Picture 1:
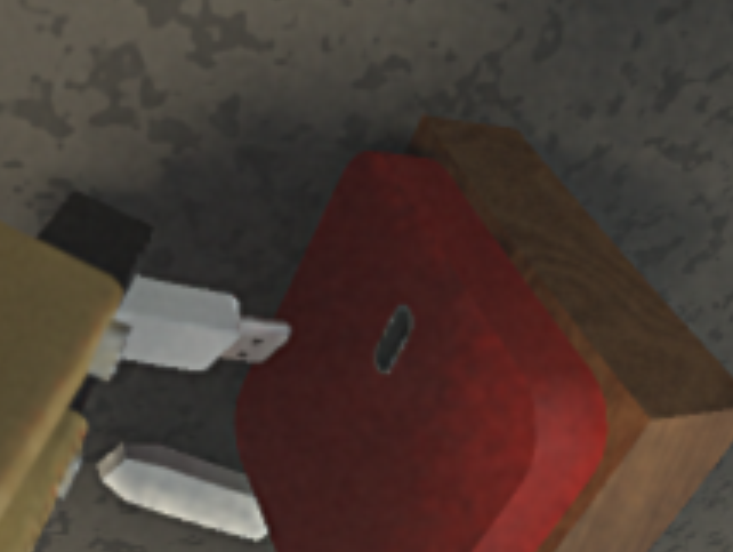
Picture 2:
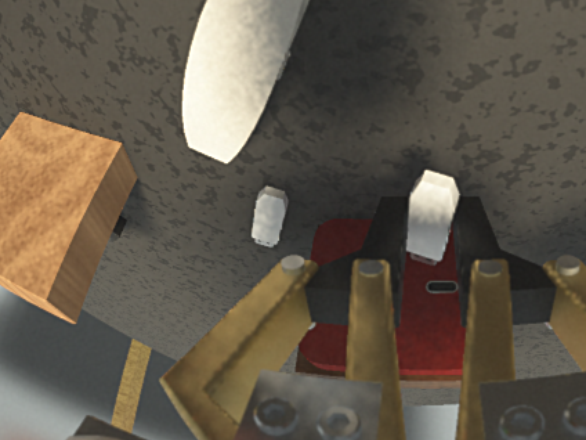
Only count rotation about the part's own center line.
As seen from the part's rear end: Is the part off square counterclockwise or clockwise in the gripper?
Clockwise
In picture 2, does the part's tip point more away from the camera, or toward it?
Away
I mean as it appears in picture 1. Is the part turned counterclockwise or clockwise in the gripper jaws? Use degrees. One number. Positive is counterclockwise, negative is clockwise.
-18
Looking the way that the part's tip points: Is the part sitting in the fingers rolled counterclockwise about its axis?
No
